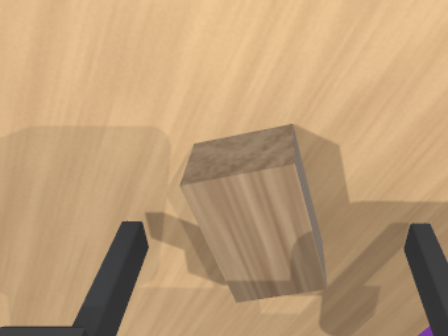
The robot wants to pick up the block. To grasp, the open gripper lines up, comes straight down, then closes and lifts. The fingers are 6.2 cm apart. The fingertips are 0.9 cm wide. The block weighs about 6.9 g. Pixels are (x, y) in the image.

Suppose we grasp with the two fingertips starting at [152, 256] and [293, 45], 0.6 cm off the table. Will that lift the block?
No
